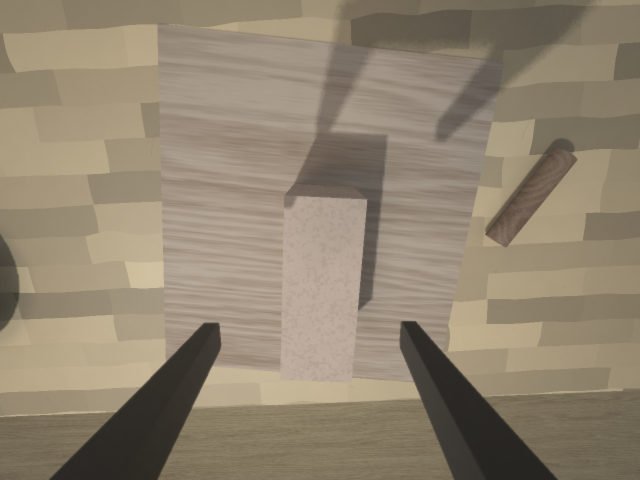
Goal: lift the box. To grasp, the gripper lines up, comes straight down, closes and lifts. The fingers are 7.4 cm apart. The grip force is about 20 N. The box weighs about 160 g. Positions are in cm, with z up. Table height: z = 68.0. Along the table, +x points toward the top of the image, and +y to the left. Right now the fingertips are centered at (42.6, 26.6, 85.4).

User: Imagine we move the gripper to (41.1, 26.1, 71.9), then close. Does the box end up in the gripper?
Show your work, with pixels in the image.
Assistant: Open fingertips: (274, 262) and (364, 262)
Their height above the table: 3.9 cm
Way in: clear.
The fingers overlap it by 4.8 cm from their tips.
Width at the pads: 5.3 cm
Once gripped, the pads press on it head-on.
Weight: about 160 g
Center of mass: (320, 274), 0.9 cm horizontally from the middle of where it's gripped
The pads can hold that.
Answer: Yes.
